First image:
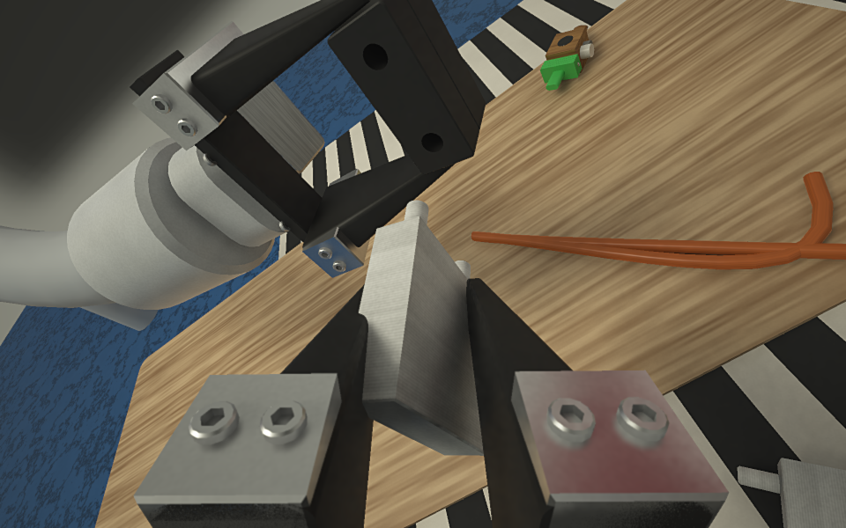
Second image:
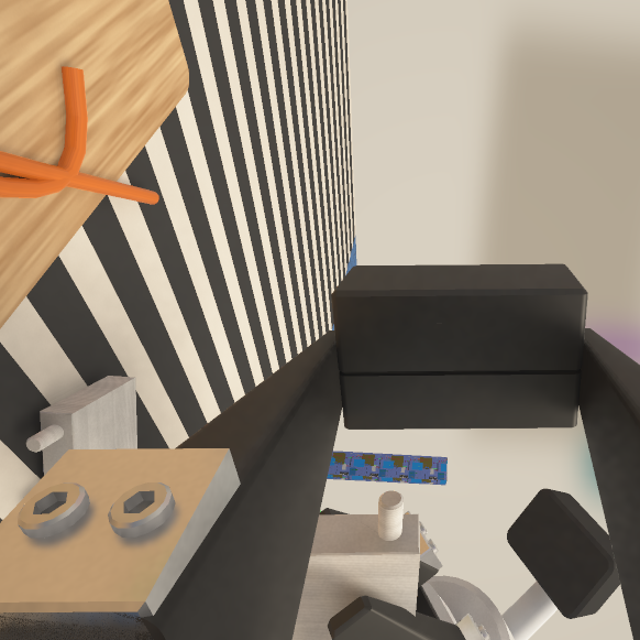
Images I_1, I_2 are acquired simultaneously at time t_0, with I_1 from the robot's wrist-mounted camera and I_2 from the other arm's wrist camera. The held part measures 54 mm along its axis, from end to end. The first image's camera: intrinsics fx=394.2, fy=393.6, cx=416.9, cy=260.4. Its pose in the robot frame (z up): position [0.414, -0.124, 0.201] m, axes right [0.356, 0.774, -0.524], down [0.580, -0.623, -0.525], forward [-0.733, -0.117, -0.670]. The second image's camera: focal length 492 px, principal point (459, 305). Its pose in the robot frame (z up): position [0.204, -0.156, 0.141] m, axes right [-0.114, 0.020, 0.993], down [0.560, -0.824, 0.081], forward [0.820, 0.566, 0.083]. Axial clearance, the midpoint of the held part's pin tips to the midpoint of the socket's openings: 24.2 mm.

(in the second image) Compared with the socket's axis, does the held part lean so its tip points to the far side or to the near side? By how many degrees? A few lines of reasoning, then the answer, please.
Tip at (330, 498)
30 mm back along its center line: (332, 583)
If it were straight, that would be at (341, 593)
The difference has a component of 10.1 px to the far side
At about 3.34 px/mm, that's 10.1 / 3.34 = 3.0 mm
Its back end leans asin(3.0 / 30) = 6° that way, so its tip points to the near side
So: near side, 6°
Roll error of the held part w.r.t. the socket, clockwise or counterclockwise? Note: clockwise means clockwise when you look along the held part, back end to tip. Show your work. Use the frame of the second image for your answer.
Across its tip, its midline runs from (255, 498) to (403, 498)
Matched to the socket, that would run from (257, 493) to (402, 503)
So it's rolled about 5° clockwise
So: clockwise
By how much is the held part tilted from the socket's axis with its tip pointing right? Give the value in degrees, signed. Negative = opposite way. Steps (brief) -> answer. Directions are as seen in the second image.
Tip at (330, 498)
30 mm back along its center line: (332, 583)
If it were straight, that would be at (341, 593)
The difference has a component of 9.7 px left
At about 3.99 px/mm, that's 9.7 / 3.99 = 2.4 mm
Its back end leans asin(2.4 / 30) = 5° that way, so its tip points right
So: 5
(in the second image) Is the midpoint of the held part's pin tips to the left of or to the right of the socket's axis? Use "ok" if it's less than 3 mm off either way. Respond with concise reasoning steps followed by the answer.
Tip at (330, 498), socket at (460, 404)
Gap along the axis ≈ 24.2 mm
Pushed straight in, it lands at (320, 409)
Its miss has a component of 140.5 px left
Scale that way ≈ 4.57 px/mm
Offset = 140.5 / 4.57 = 30.7 mm
So: left
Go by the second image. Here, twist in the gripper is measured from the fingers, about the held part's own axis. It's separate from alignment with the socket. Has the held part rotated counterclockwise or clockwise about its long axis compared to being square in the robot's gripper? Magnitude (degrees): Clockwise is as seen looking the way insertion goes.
counterclockwise, 28°
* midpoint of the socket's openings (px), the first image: (405, 103)
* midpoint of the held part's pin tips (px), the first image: (441, 238)
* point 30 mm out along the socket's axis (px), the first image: (375, 170)
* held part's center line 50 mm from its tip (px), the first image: (425, 415)
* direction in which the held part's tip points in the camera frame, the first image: [0.10, -0.81, 0.58]
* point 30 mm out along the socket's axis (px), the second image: (461, 512)
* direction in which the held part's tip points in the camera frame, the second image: [0.09, -0.91, -0.41]
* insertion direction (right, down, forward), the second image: [-0.01, -0.94, -0.34]
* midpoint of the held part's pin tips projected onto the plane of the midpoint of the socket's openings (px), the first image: (455, 183)
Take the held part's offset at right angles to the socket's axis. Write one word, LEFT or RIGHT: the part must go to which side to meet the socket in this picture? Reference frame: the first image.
LEFT
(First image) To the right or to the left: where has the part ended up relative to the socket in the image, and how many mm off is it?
To the right, 22.0 mm
